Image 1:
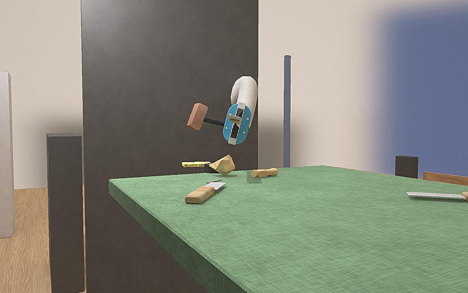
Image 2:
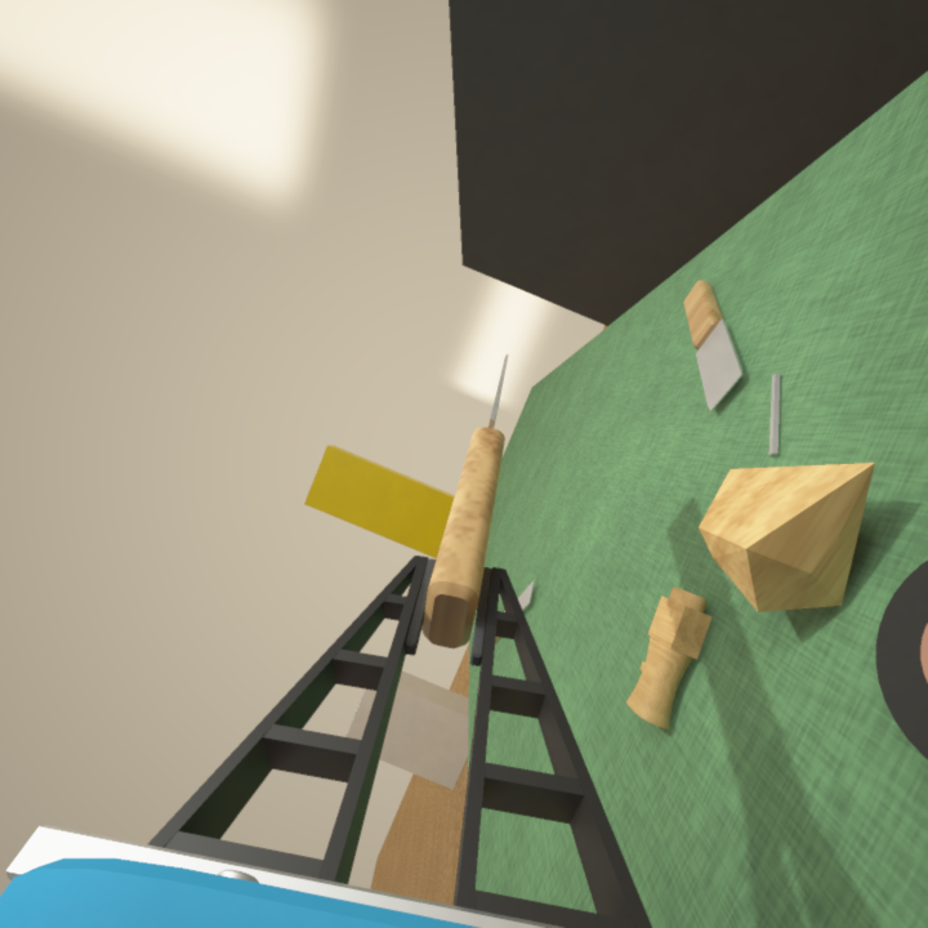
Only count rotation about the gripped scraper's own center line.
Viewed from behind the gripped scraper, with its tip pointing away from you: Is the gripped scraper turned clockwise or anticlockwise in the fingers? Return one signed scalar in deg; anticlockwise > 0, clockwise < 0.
-3.2
